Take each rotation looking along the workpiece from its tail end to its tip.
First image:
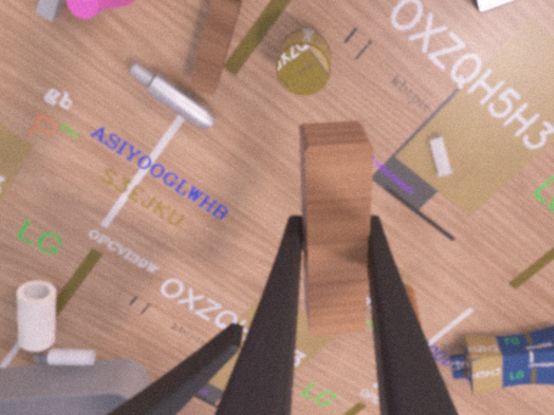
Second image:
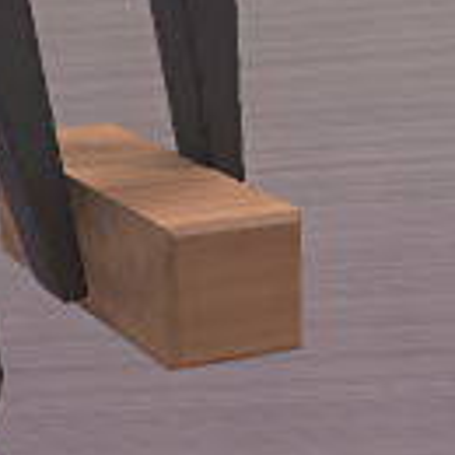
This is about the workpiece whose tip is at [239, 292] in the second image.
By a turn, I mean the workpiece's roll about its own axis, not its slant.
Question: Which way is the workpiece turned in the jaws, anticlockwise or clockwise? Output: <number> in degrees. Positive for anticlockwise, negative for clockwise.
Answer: 7.8
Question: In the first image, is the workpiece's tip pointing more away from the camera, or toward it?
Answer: away
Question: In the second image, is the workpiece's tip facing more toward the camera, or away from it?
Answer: toward
